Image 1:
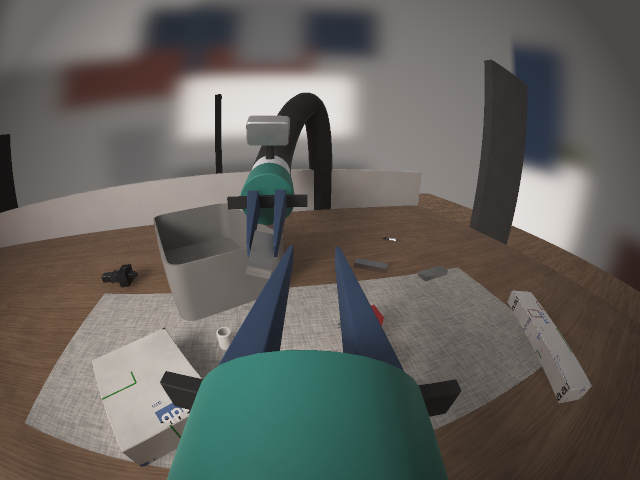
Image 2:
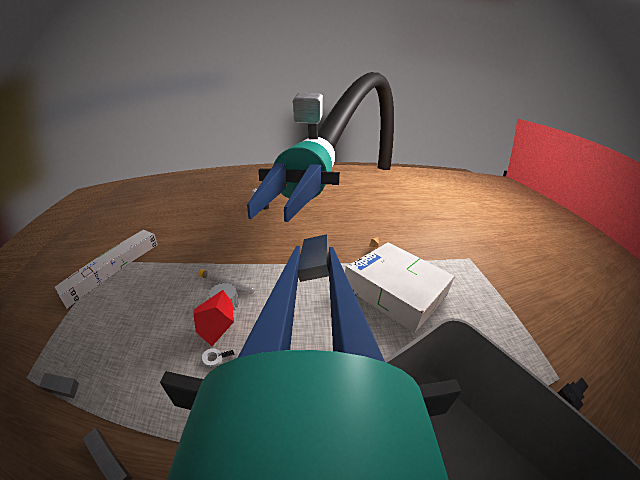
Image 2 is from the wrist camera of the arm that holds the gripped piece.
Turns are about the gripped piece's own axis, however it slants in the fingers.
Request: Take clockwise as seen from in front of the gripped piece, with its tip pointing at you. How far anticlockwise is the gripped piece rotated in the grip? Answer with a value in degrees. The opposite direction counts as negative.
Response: -16

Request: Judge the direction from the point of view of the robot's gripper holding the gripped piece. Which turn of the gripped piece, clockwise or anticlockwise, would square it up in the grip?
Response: clockwise

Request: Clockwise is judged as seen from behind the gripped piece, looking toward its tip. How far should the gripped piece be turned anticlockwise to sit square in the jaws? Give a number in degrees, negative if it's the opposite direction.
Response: -16

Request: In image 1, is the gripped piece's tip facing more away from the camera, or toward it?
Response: toward

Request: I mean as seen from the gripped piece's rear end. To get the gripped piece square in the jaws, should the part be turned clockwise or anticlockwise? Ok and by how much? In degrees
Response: 16° clockwise
